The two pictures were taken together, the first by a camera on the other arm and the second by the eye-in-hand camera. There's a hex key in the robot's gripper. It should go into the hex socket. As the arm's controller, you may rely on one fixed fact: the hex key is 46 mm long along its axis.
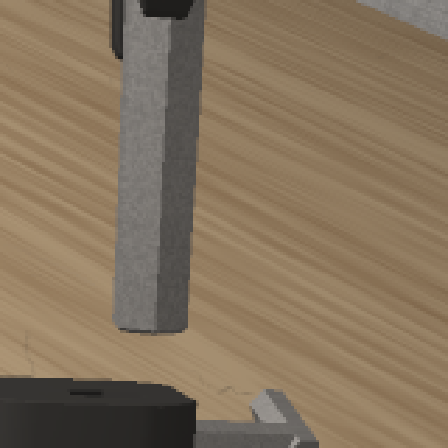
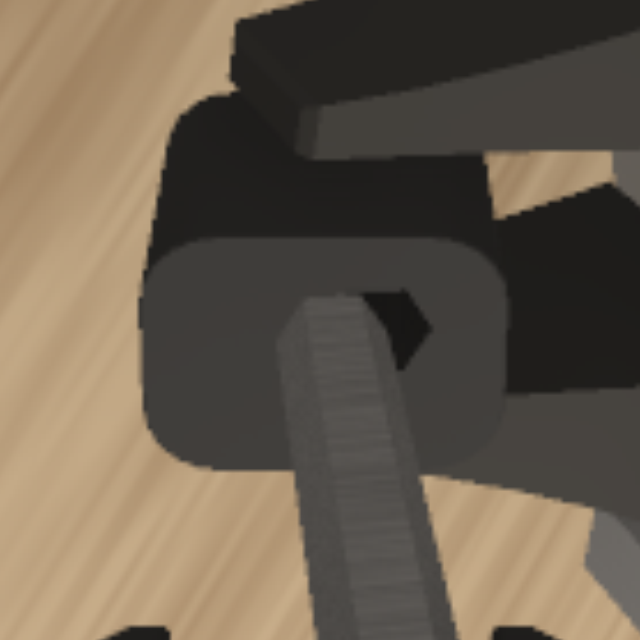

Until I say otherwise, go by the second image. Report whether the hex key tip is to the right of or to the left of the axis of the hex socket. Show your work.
Tip at [331, 332], hex socket at [376, 329]
Gap along the axis ≈ 6.5 mm
Pushed straight in, it lands at [331, 281]
Its miss has a component of 44.4 px to the left
Scale that way ≈ 12.44 px/mm
Offset = 44.4 / 12.44 = 3.6 mm
Answer: left
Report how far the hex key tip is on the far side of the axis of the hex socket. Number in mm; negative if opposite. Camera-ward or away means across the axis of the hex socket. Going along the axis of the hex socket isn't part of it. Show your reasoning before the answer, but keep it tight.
The second image: tip at [331, 332], hex socket at [376, 329]
The first image: tip at [148, 329], hex socket at [106, 393]
Let g be the gap along the axis, d the offset away from the second image's camera, and s the offset to the right in the second image
s ≈ -3.6 mm
In the second image it looks 0.2 mm out along the axis: 0.6 g + 0.8 d + 0.02 s = 0.2
In the first image it looks 6.9 mm out along the axis: 1.0 g - 0.01 d - 0.08 s = 6.9
Solving: g = 6.6 mm, d = -4.6 mm
Answer: -4.6
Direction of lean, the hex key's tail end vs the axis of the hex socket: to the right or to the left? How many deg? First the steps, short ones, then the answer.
Tip at [331, 332]
20 mm back along its center line: [367, 529]
If it were straight, that would be at [330, 528]
The difference has a component of 37.0 px to the right
At about 15.43 px/mm, that's 37.0 / 15.43 = 2.4 mm
Its tail end leans asin(2.4 / 20) = 7° that way, so its tip points to the left
Answer: right, 7°
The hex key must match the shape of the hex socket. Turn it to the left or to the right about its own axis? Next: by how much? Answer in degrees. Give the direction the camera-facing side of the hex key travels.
0°
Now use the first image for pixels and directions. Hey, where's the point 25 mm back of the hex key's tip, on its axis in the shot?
[161, 74]
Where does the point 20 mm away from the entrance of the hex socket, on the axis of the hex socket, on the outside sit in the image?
[114, 192]
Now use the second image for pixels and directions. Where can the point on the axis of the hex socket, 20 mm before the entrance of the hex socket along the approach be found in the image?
[383, 511]
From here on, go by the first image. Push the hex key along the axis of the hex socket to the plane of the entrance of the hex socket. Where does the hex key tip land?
[146, 392]
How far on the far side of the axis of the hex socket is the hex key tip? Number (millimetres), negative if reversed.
4.2
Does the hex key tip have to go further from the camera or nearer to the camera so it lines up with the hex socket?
nearer
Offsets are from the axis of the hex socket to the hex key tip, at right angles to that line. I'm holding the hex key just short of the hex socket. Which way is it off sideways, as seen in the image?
Right.
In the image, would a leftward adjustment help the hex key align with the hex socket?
Yes
